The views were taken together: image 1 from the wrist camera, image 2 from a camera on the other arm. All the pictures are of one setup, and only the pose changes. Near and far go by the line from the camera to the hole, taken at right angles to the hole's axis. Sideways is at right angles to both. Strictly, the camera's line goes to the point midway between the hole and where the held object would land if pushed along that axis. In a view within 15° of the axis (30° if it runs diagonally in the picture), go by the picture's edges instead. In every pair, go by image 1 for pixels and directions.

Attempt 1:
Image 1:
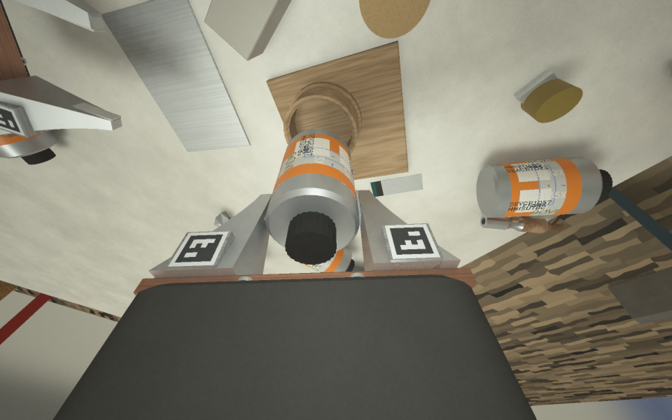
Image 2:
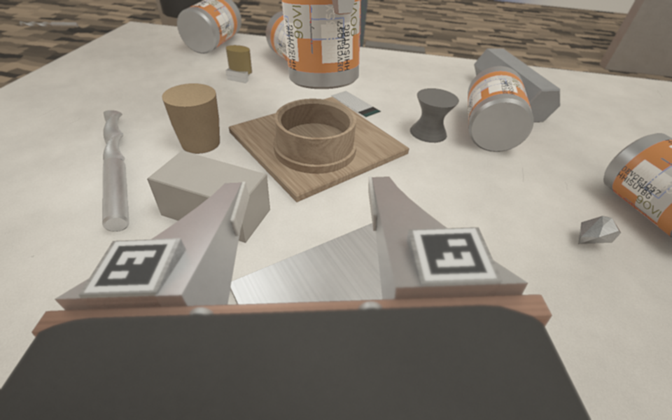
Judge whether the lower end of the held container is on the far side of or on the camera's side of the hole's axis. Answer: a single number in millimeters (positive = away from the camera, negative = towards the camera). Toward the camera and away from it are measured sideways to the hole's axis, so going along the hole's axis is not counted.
+4.7
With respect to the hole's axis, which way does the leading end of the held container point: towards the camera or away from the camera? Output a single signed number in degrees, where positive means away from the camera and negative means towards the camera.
+4
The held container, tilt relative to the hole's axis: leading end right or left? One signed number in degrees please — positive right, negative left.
-7
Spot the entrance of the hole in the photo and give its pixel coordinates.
(319, 134)

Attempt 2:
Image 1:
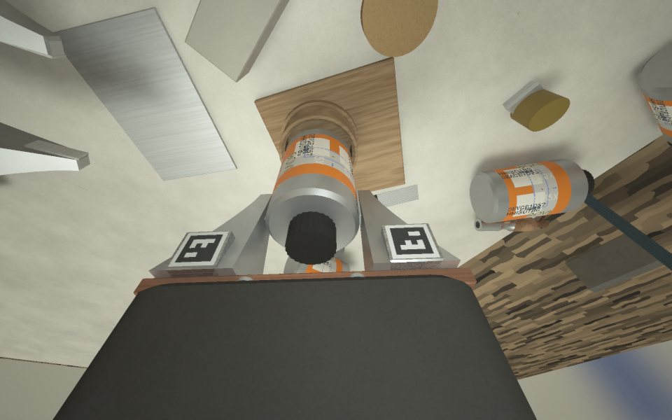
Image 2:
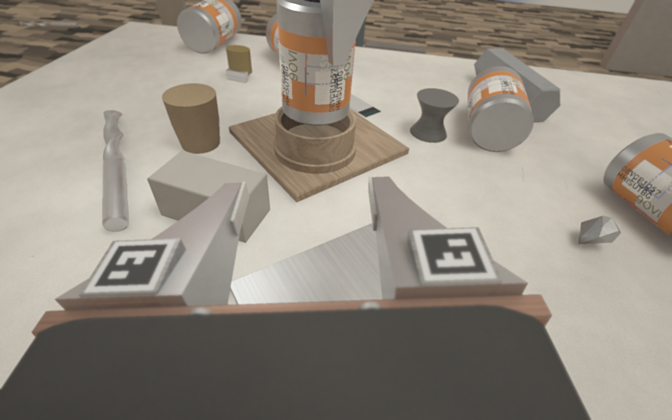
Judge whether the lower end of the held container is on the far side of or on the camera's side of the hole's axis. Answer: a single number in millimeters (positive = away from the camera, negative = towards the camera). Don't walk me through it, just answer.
0.0
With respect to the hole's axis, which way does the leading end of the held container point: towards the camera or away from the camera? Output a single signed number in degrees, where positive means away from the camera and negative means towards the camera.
0
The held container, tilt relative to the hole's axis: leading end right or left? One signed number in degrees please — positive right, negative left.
0
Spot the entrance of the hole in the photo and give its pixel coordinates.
(318, 155)
